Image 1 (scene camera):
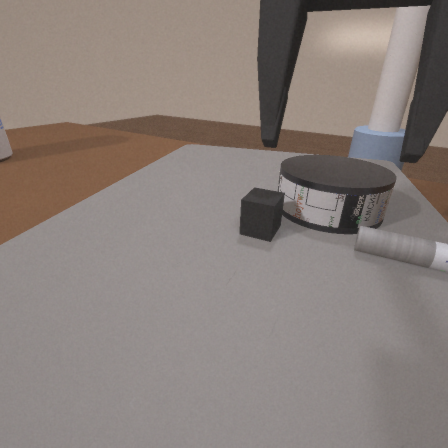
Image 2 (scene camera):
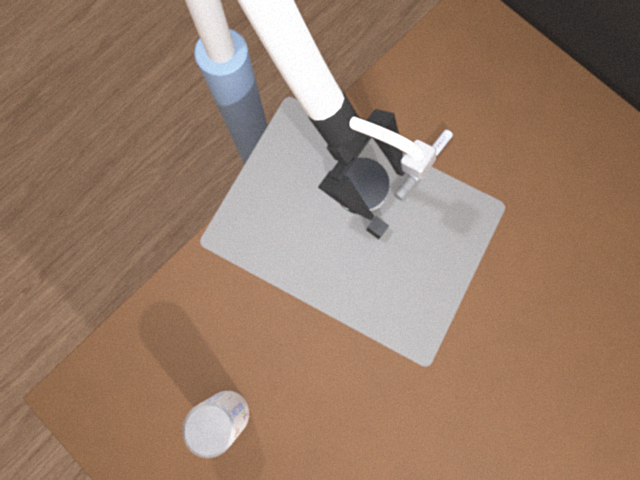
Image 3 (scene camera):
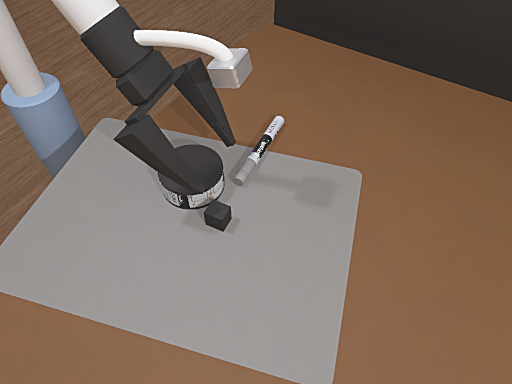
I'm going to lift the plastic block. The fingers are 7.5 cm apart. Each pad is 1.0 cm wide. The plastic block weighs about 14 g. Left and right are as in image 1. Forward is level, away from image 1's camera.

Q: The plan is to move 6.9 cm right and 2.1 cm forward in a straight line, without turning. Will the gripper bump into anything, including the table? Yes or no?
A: No
